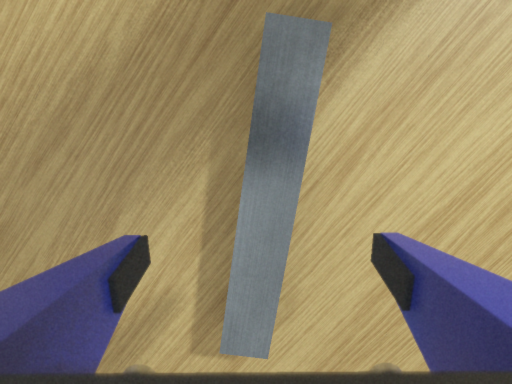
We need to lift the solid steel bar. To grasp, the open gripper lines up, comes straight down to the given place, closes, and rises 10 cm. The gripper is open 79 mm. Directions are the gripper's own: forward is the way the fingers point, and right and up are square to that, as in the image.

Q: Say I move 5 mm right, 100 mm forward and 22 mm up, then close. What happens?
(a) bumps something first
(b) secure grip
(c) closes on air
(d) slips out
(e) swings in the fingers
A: e

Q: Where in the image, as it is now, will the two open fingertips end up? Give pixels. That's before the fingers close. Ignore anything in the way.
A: (203, 141) and (331, 140)
